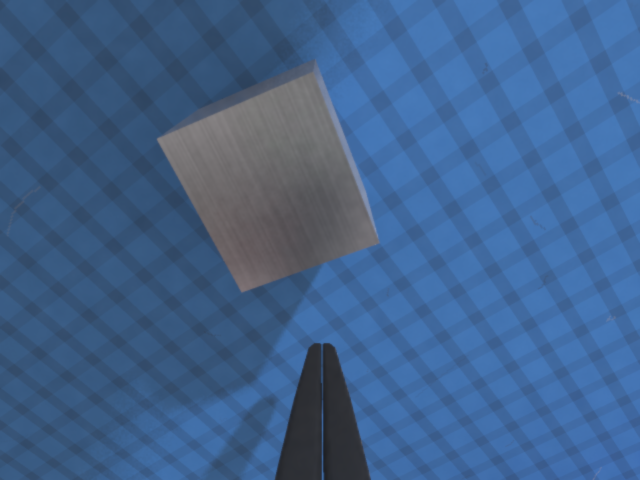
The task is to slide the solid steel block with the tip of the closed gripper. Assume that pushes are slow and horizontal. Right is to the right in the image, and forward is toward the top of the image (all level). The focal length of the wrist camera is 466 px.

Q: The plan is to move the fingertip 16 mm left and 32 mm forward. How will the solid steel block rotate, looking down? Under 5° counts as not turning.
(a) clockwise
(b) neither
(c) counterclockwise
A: a

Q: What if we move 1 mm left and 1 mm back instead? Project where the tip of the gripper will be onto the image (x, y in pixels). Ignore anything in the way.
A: [316, 350]

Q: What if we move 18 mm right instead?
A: [395, 348]
